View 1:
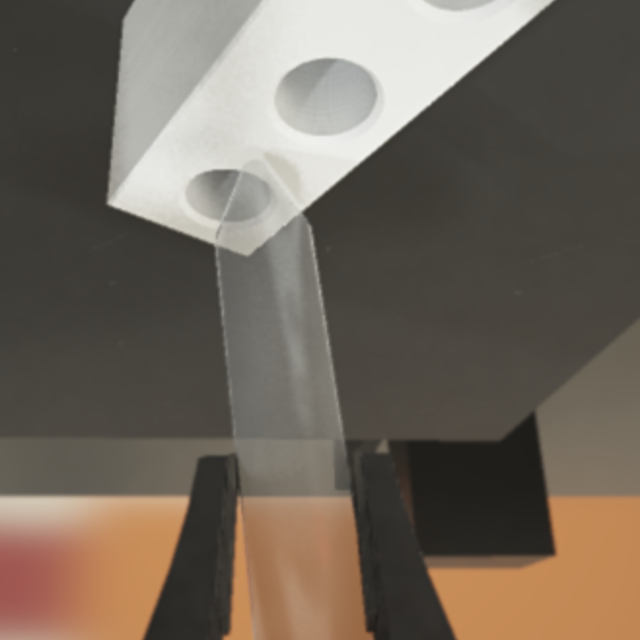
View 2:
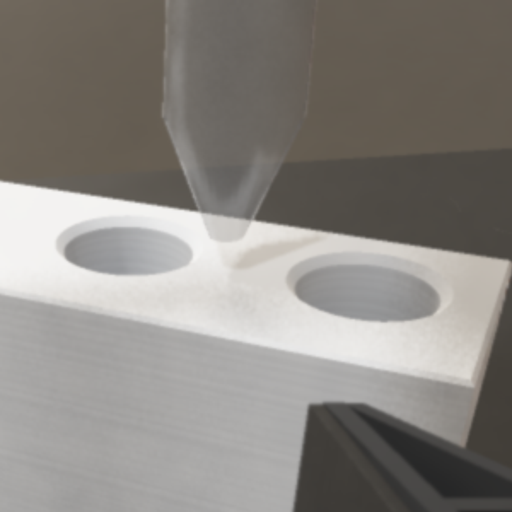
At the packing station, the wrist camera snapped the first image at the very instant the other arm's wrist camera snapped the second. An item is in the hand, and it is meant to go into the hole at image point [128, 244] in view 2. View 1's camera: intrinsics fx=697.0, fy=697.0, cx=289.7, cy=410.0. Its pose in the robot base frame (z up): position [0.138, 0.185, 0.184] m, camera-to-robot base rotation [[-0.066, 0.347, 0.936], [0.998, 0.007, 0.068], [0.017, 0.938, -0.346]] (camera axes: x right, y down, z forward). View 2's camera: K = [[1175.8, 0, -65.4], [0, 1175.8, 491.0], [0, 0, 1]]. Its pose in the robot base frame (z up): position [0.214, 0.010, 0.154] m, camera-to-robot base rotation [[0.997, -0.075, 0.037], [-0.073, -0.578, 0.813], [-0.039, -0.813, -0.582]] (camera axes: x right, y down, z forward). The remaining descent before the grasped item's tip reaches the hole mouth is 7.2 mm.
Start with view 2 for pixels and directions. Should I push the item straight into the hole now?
No. Swing the item's back end 2.4° to the right and 5.5° toward the viewer, pivoting on its tip. Shift the item 16 mm to the left and 12 mm away from the viewer. Then push it straight in.
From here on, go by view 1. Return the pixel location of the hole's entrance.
(325, 105)
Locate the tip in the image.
(254, 167)
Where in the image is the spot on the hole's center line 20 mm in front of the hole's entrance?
(328, 179)
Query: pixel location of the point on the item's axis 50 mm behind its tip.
(278, 360)
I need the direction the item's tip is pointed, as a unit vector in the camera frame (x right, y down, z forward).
[-0.12, -0.93, 0.35]
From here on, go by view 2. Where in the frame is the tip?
(226, 236)
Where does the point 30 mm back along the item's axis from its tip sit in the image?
(238, 43)
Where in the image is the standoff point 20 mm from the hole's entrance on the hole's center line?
(135, 132)
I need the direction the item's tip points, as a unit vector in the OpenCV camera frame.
[0.06, 0.87, 0.50]
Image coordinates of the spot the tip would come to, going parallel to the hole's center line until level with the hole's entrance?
(221, 277)
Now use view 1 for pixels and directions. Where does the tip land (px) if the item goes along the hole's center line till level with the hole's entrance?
(254, 142)
